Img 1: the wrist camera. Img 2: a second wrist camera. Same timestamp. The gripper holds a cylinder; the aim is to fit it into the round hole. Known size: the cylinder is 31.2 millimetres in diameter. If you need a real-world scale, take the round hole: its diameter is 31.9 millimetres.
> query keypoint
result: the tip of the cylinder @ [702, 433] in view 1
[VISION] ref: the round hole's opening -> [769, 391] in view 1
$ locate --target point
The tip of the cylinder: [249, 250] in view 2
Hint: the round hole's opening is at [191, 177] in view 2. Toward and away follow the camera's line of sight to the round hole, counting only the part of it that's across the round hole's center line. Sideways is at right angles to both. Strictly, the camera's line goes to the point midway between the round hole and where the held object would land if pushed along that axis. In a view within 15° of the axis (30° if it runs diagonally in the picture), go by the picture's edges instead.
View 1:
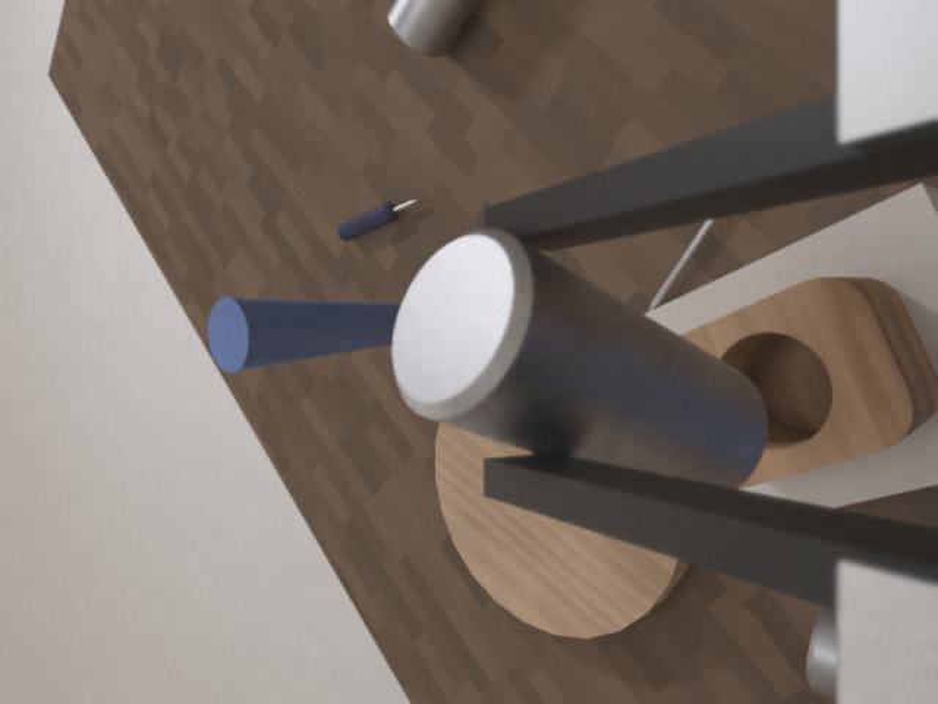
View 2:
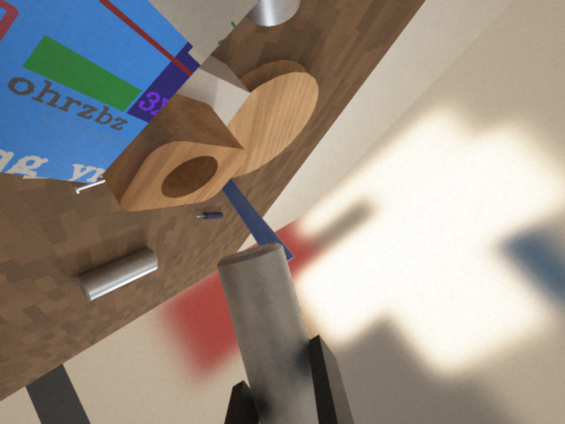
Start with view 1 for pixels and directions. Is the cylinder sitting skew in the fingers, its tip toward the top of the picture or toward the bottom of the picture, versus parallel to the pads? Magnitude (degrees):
18° down
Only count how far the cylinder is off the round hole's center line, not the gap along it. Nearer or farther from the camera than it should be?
nearer
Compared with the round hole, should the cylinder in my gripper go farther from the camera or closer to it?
It should go farther from the camera.
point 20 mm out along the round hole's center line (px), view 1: [740, 400]
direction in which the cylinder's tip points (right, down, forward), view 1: [0.72, 0.31, 0.63]
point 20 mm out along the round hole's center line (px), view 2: [212, 208]
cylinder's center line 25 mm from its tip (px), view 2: [263, 303]
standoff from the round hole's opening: 48.6 mm
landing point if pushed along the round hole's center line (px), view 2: [193, 172]
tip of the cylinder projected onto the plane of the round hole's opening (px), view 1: [779, 404]
